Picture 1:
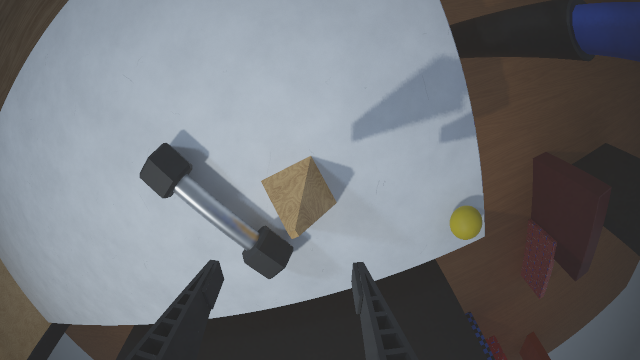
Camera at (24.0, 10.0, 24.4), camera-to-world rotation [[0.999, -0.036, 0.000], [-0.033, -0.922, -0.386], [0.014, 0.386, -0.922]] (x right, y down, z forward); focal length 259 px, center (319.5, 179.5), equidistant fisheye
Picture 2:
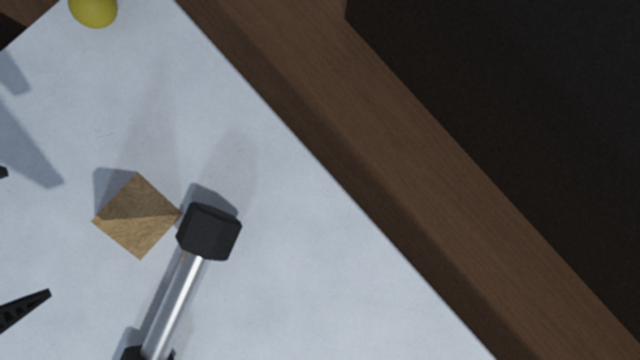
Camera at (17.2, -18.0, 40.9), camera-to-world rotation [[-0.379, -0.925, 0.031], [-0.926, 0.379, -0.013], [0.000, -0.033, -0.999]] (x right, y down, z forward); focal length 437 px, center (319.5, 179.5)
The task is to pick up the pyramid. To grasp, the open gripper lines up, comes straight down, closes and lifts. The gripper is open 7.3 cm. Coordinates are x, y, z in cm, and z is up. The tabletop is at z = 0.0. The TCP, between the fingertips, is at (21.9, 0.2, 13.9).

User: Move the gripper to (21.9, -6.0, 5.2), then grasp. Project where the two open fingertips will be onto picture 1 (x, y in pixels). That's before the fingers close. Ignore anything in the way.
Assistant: (262, 256) and (338, 256)

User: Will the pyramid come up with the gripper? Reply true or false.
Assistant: false
